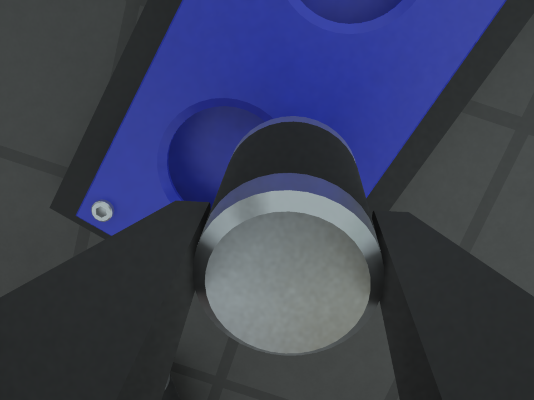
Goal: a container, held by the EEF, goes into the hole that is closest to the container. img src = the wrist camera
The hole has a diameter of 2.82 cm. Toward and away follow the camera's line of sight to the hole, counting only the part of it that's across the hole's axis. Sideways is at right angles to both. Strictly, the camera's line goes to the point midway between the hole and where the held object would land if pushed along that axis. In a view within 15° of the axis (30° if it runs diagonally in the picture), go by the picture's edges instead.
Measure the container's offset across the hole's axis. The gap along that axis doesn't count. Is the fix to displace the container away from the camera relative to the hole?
Yes
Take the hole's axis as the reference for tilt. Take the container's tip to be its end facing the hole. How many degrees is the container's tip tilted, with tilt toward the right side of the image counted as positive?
-3°
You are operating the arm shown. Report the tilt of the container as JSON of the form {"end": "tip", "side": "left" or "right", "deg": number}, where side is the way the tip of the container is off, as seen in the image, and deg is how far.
{"end": "tip", "side": "left", "deg": 3}
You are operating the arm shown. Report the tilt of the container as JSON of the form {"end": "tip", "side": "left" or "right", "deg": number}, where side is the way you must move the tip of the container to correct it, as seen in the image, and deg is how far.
{"end": "tip", "side": "right", "deg": 3}
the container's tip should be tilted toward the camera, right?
no
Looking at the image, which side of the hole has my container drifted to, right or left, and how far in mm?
Right, 14 mm
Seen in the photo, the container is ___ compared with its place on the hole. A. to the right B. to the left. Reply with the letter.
A
